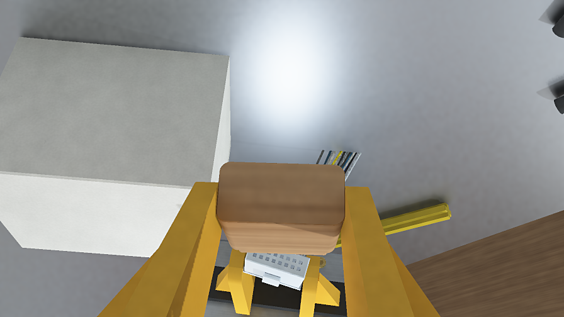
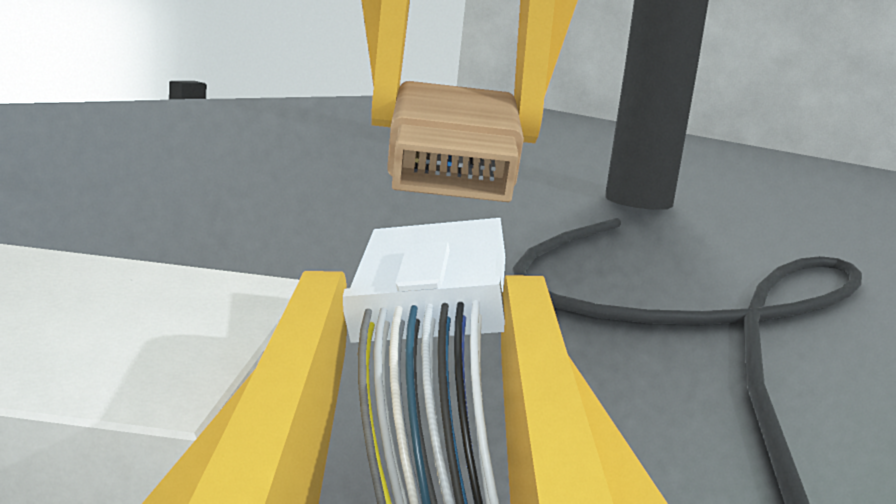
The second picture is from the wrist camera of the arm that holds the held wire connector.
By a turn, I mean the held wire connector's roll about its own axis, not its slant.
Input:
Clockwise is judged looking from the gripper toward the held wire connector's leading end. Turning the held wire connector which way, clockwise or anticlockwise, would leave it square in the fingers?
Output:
clockwise
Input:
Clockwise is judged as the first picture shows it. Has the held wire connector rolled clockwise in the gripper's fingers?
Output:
yes
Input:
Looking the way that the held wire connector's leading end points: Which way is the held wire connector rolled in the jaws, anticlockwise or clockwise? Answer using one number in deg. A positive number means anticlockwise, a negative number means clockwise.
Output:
9
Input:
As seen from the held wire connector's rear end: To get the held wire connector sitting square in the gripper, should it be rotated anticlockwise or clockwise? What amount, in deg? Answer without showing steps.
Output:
clockwise, 9 degrees
